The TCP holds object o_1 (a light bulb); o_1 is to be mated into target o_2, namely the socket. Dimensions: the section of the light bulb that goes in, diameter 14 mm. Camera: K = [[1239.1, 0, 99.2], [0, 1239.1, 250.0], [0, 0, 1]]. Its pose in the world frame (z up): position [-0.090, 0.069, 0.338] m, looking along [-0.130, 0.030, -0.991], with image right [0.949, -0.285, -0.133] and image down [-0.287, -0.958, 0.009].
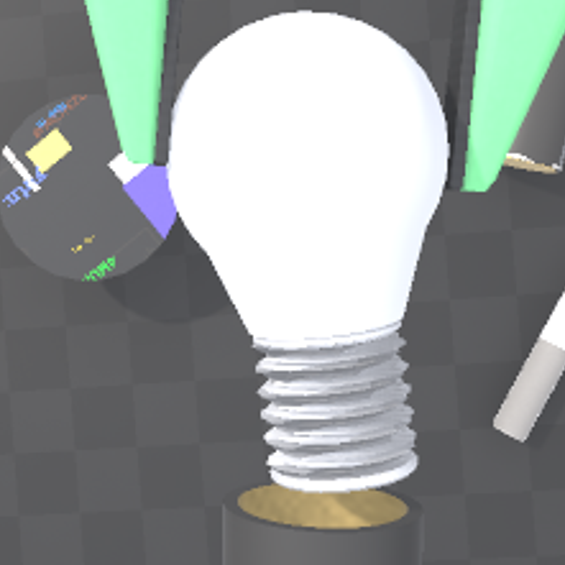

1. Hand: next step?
Swing the light bulb's rear end 8° to the right and 2° further from the camera, pivoting on its leading end. Shift the light bulb 2.0 mm to the left. Then guide it straight in.
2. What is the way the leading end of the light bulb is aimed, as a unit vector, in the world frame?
[-0.17, -0.98, -0.09]
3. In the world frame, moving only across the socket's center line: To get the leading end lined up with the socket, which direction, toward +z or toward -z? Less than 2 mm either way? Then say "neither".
neither
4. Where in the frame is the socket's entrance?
(321, 503)
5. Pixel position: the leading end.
(343, 472)
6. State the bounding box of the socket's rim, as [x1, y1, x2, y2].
[237, 482, 407, 527]
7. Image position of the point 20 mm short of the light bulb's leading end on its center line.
(317, 258)
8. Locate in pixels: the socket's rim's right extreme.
(407, 508)
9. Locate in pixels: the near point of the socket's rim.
(320, 527)
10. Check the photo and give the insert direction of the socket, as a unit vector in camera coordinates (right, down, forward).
[0.00, 1.00, 0.07]
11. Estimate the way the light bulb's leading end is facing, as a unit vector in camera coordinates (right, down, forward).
[0.13, 0.99, 0.08]
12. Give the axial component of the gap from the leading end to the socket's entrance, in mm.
3.0
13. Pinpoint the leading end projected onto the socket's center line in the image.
(322, 471)
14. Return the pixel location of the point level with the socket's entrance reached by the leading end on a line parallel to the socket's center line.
(343, 504)
